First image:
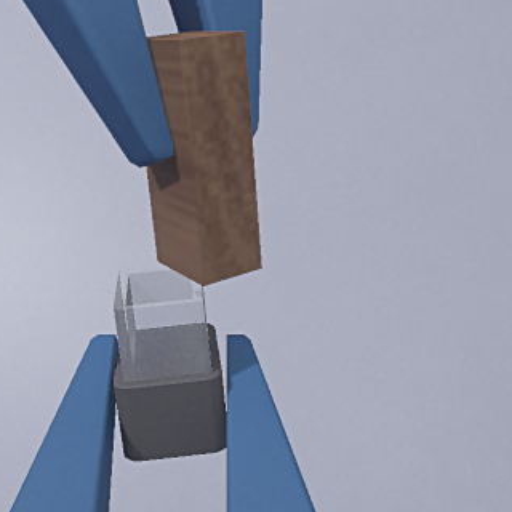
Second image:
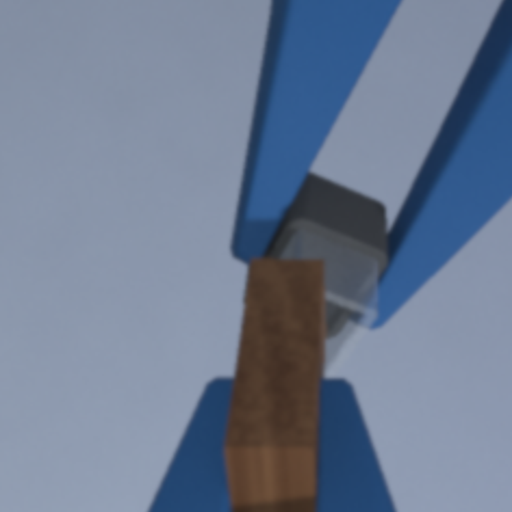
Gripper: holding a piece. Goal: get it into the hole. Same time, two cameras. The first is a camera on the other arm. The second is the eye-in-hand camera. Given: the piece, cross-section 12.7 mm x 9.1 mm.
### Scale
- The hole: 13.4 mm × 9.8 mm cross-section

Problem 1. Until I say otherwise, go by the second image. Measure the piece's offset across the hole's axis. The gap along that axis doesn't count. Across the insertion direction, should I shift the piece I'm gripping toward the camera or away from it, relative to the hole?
I should shift it away from the camera.

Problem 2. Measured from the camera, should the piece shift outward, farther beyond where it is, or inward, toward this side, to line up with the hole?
Outward

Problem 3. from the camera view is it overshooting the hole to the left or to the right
to the left

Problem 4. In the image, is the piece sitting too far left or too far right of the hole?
Left

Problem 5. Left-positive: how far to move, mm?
-3 mm

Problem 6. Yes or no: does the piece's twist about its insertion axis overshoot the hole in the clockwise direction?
No

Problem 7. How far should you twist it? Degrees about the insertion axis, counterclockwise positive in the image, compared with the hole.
-28

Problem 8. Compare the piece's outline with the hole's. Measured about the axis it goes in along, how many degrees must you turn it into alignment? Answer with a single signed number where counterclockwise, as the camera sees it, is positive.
-28 degrees
